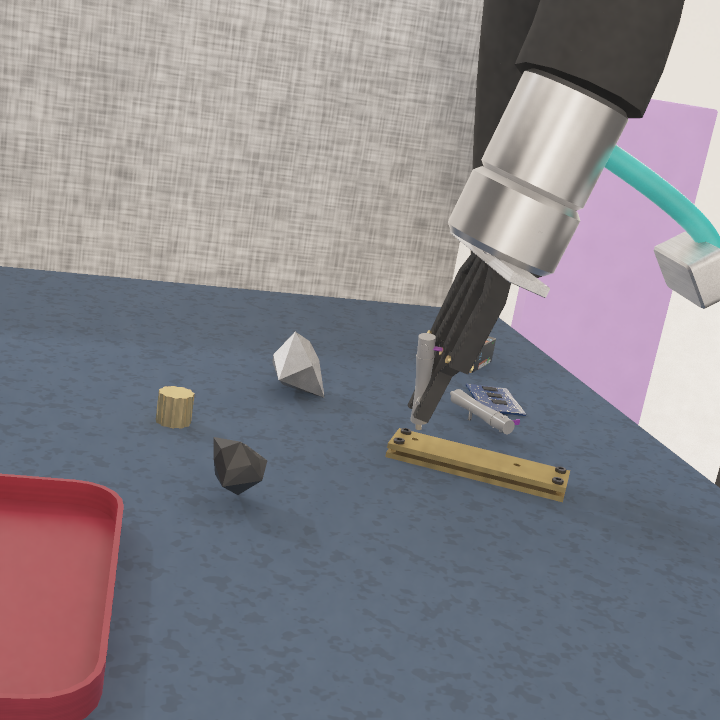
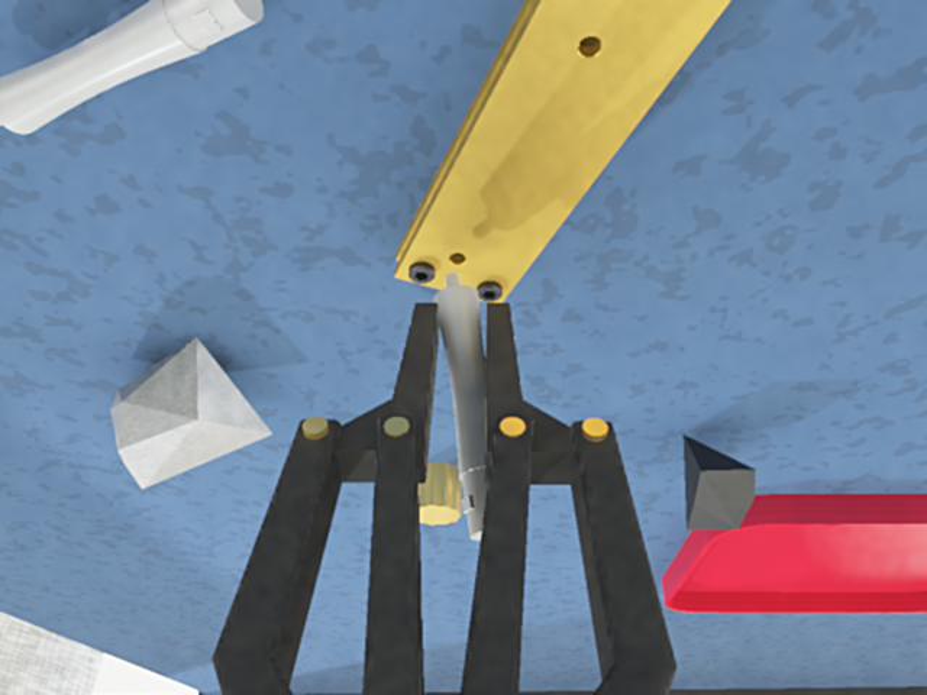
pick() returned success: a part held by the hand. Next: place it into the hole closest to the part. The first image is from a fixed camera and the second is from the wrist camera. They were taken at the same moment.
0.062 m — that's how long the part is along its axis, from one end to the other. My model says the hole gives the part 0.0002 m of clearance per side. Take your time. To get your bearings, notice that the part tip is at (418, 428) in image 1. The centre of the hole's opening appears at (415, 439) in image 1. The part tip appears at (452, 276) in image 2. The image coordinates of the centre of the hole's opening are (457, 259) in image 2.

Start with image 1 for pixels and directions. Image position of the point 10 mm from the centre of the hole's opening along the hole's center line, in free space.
(418, 423)
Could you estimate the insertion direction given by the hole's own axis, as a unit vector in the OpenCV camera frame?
[-0.16, 0.94, 0.29]
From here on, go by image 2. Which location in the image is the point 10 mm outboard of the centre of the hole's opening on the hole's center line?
(456, 290)
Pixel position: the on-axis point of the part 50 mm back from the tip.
(485, 476)
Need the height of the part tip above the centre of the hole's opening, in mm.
6.6 mm
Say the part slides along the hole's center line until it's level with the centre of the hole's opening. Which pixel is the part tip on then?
(453, 256)
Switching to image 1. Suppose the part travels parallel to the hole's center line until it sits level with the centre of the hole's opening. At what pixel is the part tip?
(416, 438)
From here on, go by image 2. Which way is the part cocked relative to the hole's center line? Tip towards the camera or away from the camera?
Towards
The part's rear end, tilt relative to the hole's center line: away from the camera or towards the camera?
Away
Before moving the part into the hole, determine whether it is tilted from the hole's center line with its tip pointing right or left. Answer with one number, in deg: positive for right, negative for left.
-9.3
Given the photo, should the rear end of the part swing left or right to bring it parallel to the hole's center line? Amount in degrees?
Left, 9.3 degrees
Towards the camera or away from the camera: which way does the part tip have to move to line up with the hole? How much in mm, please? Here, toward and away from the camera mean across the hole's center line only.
Away, 1.0 mm
